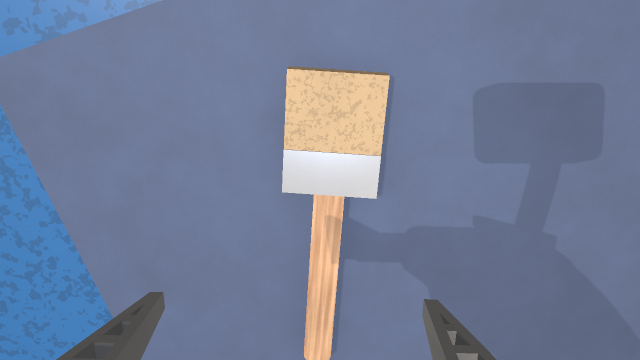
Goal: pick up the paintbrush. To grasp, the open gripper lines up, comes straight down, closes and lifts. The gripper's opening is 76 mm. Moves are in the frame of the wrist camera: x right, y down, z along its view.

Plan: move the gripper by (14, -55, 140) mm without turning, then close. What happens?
It's held firmly, and lifts cleanly.

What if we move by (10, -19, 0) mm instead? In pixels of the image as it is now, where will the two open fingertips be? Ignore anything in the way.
(198, 236) and (458, 242)

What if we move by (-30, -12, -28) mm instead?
(1, 279) and (320, 287)

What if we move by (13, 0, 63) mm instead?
(242, 263) and (422, 268)
